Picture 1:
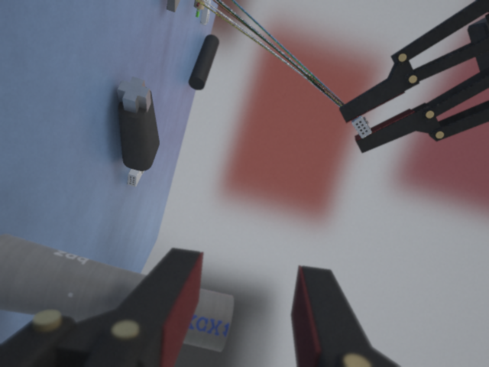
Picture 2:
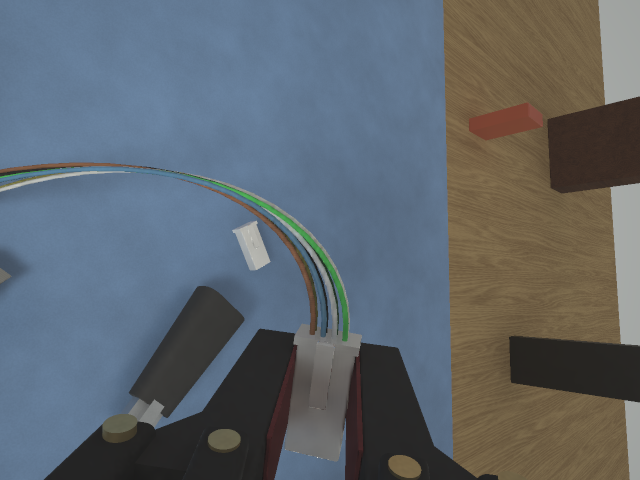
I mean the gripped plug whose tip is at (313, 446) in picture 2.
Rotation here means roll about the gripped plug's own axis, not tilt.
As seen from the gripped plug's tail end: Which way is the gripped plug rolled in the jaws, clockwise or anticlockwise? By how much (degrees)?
6° clockwise

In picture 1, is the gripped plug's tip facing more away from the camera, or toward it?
Toward

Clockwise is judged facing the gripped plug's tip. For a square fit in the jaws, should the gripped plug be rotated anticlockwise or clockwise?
Clockwise

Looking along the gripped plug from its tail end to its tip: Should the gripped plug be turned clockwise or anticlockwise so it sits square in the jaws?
Anticlockwise

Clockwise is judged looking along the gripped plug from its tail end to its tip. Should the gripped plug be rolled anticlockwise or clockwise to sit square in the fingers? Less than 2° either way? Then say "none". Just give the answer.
Anticlockwise
